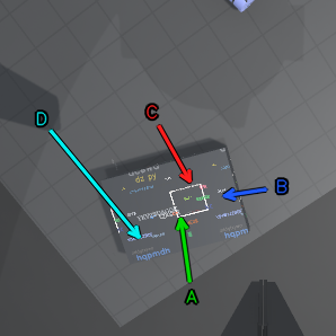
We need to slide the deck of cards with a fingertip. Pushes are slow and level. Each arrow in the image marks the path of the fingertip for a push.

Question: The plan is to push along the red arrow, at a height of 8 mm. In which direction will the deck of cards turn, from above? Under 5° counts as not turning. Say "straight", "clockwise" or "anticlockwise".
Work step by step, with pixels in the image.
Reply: The push goes from (159, 126) to (189, 180).
In the image, it goes mostly down.
The center of mass is at (178, 204).
The push's line passes right of the center of mass.
Pushing down, right of the center of mass, turns it clockwise.
Answer: clockwise
